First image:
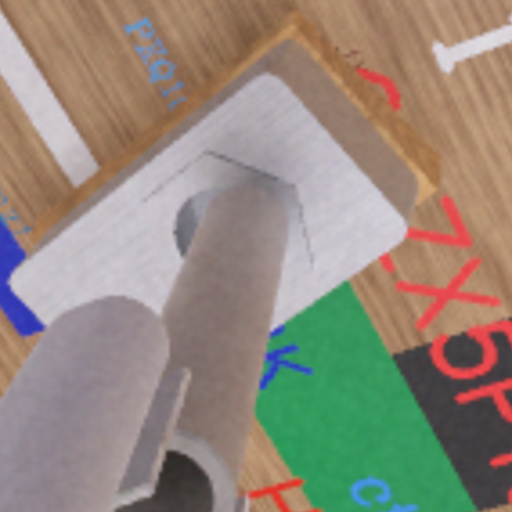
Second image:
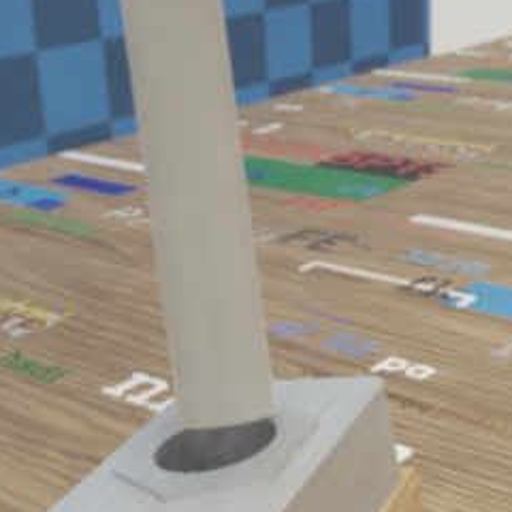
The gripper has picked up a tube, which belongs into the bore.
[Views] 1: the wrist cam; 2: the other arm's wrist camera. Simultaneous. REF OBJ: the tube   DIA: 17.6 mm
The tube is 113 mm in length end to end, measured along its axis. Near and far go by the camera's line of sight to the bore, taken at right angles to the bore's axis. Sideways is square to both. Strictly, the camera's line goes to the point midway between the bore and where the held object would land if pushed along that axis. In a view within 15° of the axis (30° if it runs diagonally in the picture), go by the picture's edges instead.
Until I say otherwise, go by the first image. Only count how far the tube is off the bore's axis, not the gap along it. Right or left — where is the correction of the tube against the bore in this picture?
Left
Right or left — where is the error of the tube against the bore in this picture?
Right
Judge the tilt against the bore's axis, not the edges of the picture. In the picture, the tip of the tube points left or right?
left
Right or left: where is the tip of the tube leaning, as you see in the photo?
left
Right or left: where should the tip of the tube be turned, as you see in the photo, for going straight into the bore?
right
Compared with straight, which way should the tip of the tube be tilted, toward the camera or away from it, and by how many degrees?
Toward the camera, 13.3°
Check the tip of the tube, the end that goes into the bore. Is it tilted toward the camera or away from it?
Away from it
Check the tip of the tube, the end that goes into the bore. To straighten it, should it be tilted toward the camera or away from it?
Toward the camera
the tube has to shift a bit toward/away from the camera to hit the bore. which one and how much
away, 5.2 mm
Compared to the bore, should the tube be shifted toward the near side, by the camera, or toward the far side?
Toward the far side, 5.2 mm.
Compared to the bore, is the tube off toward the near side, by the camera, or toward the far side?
Toward the near side, 5.2 mm.
